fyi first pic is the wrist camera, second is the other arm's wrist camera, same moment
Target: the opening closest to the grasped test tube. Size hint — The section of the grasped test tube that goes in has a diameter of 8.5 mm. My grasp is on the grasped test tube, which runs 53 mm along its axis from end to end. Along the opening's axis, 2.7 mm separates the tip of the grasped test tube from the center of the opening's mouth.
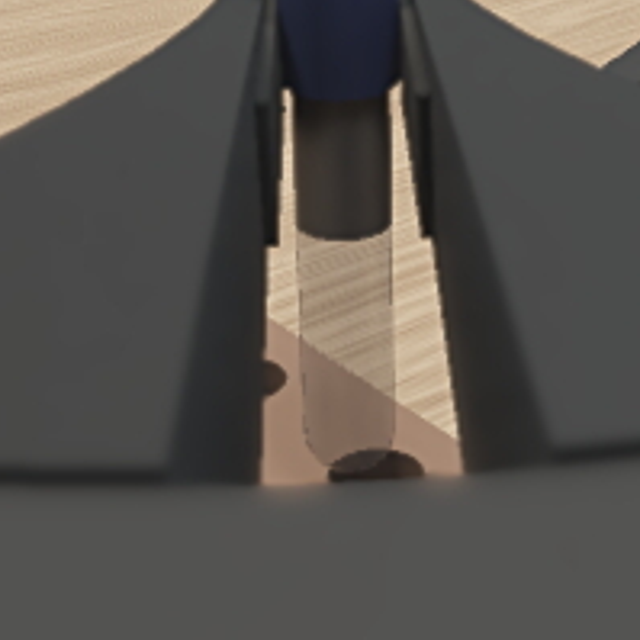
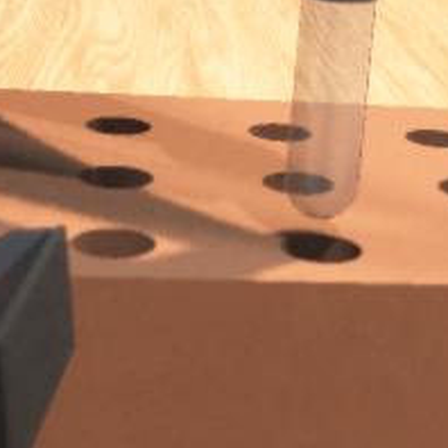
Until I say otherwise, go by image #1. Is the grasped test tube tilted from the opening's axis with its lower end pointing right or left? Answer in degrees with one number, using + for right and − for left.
-1

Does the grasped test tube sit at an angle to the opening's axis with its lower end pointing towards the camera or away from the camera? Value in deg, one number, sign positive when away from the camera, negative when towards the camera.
-1

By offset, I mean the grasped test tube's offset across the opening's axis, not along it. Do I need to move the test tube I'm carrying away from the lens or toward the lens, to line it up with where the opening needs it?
I need to move it away from the lens.
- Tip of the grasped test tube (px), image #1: (350, 464)
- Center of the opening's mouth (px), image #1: (376, 475)
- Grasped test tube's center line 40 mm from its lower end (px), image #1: (340, 72)
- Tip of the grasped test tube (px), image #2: (319, 216)
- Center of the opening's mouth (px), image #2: (321, 248)
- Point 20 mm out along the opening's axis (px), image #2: (335, 76)
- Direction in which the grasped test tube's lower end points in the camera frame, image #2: [-0.09, 0.98, 0.20]
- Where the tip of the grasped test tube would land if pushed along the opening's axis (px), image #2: (317, 238)
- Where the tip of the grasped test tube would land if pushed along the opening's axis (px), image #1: (351, 487)

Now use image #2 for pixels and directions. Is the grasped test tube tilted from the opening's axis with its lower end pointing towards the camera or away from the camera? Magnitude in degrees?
Away, 1°
